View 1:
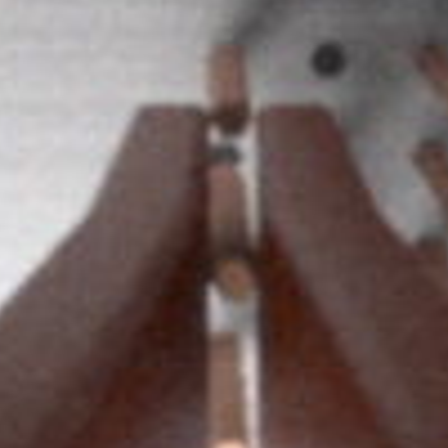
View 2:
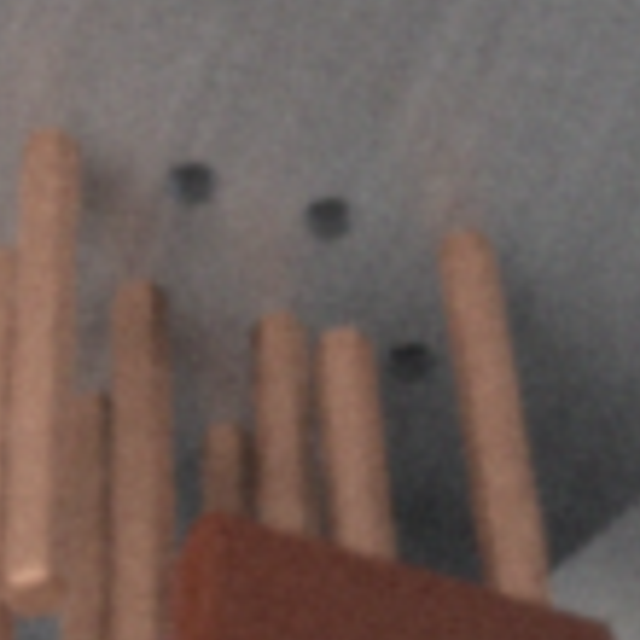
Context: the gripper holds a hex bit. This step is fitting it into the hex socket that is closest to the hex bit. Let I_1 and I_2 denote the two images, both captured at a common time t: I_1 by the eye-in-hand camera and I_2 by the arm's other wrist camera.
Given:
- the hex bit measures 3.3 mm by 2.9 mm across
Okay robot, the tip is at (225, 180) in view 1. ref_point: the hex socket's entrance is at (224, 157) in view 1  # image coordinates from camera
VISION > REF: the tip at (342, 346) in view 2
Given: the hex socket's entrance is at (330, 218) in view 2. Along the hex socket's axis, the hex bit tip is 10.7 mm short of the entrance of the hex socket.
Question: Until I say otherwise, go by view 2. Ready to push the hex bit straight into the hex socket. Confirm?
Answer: Yes. It's lined up and straight, so slide it straight in.
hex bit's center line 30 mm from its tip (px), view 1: (232, 260)
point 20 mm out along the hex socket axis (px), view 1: (228, 202)
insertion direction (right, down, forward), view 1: [-0.02, -0.17, 0.98]
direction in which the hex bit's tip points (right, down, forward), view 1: [-0.02, -0.17, 0.98]
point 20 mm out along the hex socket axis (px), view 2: (354, 474)
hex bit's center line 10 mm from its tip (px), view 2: (355, 482)
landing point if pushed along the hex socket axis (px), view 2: (329, 217)
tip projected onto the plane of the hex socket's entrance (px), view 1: (223, 158)
